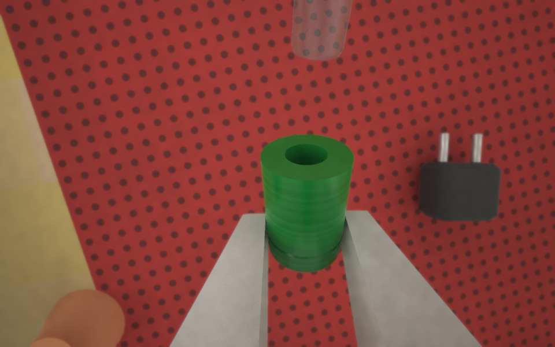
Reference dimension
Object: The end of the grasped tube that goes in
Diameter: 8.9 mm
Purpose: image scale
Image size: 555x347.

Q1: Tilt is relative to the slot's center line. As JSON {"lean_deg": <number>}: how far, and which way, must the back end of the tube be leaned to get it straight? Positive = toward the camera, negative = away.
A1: {"lean_deg": -9}

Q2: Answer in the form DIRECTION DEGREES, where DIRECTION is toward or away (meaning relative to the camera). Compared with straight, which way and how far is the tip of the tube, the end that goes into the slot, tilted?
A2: away 9

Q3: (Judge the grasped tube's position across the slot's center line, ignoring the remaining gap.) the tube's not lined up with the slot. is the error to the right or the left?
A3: to the right

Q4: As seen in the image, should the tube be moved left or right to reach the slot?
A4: Left

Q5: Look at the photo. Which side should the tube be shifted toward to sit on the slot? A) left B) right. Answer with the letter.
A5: A

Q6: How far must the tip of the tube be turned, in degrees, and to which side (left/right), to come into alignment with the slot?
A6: 5 degrees, right
